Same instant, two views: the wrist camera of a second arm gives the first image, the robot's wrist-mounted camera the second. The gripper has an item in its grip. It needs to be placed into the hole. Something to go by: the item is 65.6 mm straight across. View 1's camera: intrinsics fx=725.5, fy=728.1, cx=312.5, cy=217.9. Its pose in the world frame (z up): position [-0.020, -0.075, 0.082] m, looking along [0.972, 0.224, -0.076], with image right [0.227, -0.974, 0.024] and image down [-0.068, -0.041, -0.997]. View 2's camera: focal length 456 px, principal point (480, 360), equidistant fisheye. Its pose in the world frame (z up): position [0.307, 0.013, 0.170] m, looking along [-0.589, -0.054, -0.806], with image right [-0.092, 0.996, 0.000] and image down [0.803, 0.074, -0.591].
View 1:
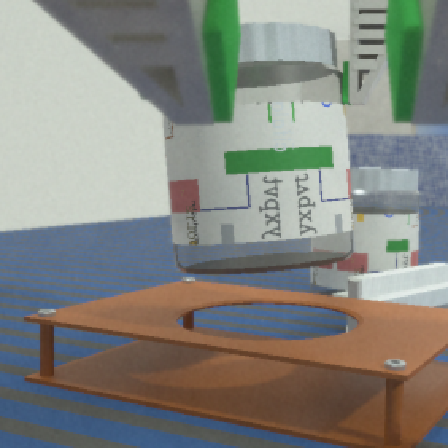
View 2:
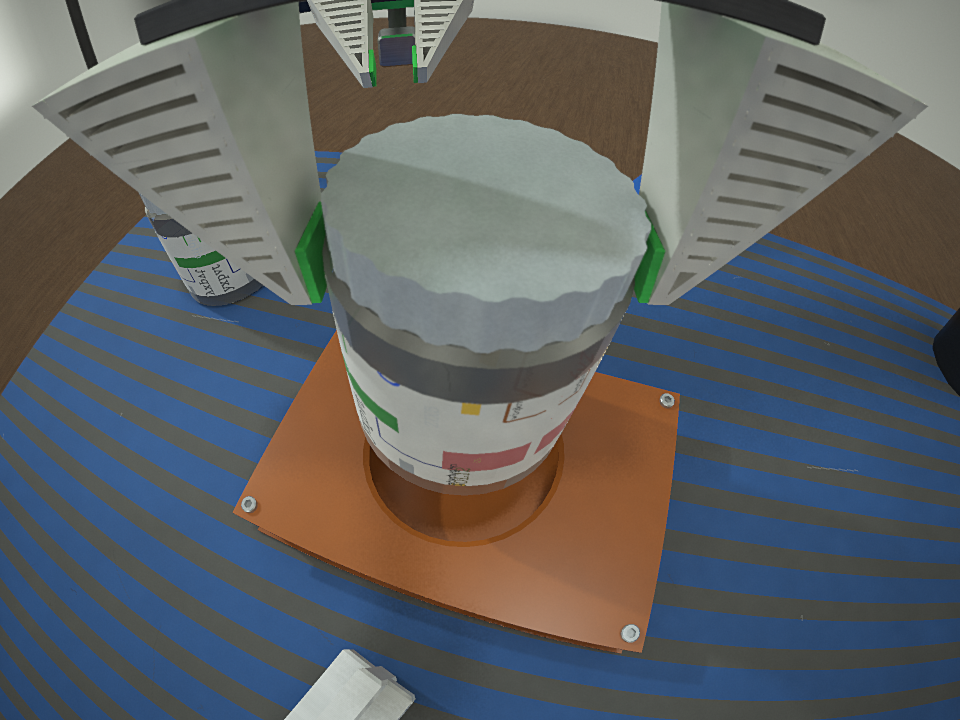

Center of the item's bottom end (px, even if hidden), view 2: (461, 399)
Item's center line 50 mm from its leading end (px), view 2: (475, 289)
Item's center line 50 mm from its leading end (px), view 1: (255, 124)

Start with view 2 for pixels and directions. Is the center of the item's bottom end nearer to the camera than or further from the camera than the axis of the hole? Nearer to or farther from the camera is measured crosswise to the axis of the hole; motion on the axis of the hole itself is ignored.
Further

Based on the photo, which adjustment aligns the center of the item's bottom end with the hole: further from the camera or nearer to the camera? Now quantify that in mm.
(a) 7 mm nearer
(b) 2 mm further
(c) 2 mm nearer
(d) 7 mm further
a
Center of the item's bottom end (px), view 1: (266, 262)
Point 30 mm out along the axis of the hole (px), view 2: (459, 404)
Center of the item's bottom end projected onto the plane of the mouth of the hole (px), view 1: (264, 320)
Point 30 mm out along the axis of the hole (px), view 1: (270, 237)
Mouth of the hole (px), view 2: (463, 447)
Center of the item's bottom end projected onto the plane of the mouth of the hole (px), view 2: (463, 430)
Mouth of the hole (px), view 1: (268, 317)
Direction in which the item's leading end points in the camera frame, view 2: [-0.10, 0.58, 0.81]

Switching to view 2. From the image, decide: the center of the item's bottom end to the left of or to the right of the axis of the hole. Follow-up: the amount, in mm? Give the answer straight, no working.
Right, 1 mm
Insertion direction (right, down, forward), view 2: [0.00, 0.59, 0.81]
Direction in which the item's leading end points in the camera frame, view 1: [0.07, 1.00, 0.05]

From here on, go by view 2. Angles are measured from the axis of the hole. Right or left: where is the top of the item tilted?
right

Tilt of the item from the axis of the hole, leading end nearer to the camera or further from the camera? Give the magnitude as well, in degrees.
Further, 1°
